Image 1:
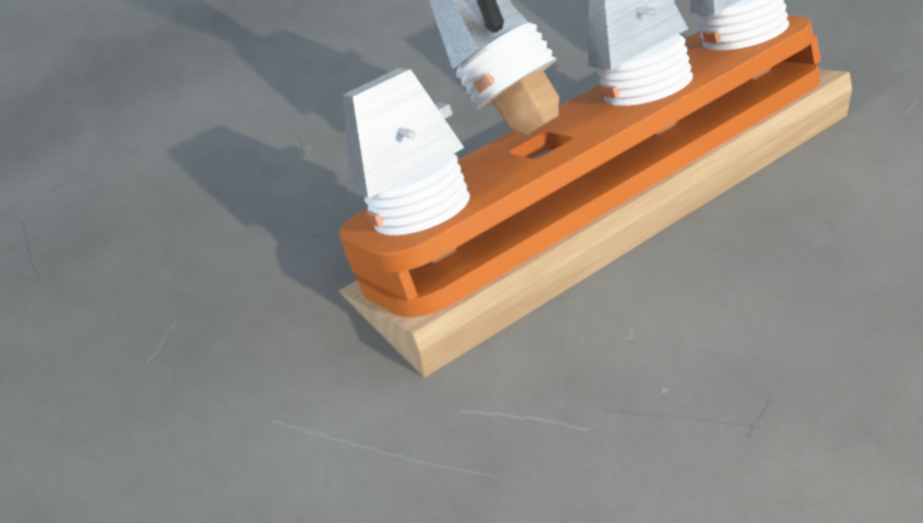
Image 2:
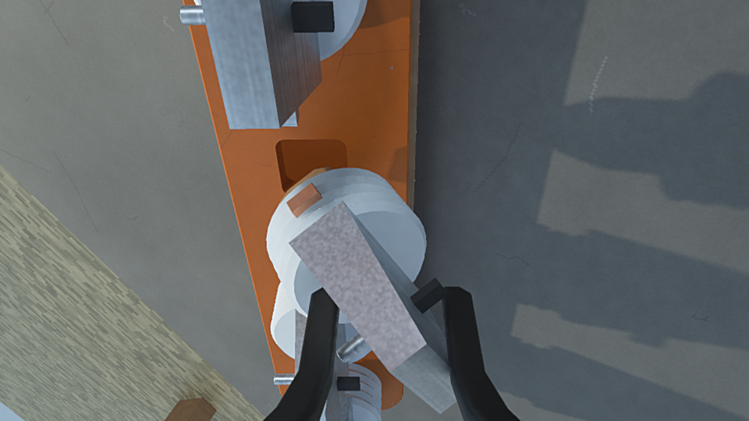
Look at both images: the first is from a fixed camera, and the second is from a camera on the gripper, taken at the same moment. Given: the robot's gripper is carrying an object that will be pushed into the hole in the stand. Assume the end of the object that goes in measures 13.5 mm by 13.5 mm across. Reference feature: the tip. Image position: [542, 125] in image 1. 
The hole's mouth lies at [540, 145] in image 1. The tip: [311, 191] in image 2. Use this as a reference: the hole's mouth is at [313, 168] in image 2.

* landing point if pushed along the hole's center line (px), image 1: [546, 141]
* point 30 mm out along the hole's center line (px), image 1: [513, 51]
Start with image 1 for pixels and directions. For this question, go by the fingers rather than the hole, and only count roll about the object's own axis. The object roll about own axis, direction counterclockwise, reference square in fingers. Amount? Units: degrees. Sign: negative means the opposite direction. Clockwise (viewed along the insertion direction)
29
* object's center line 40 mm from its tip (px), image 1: [471, 11]
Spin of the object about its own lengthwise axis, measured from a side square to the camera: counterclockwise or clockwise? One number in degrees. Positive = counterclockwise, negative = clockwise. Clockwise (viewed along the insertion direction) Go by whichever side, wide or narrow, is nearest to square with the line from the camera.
-33
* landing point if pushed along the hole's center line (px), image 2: [314, 177]
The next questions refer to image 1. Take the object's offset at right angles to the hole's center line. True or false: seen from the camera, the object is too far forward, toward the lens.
False
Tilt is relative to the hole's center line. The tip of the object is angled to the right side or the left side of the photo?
It is angled to the right side.
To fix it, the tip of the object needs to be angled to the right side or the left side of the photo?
It needs to be angled to the left side.
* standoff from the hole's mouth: 5 mm
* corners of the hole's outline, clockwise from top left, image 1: [506, 152], [545, 131], [575, 137], [535, 159]
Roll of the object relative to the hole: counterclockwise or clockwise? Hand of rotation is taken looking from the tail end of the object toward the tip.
counterclockwise
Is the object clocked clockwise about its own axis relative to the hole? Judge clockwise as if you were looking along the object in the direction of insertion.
no
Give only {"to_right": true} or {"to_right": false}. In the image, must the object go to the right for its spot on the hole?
{"to_right": false}
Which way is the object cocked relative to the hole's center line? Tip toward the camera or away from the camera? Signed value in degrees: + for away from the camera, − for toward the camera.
-21
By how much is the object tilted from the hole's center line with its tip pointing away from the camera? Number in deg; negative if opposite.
-21
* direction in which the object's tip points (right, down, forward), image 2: [-0.42, -0.55, 0.72]
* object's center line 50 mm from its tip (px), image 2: [421, 362]
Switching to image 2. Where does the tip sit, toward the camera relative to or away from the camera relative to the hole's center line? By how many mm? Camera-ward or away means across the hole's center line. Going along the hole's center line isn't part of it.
away, 2 mm
